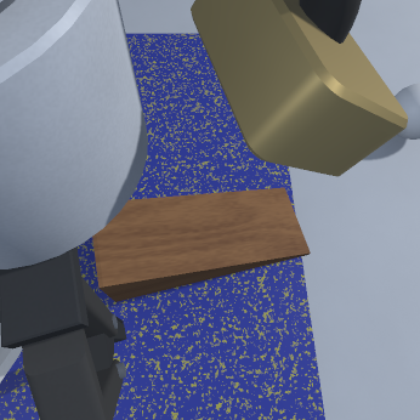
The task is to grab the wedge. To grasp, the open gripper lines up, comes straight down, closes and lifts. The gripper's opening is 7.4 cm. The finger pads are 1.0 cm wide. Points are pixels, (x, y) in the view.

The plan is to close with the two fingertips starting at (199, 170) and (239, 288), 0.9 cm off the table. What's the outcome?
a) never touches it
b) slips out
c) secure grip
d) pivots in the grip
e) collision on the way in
c
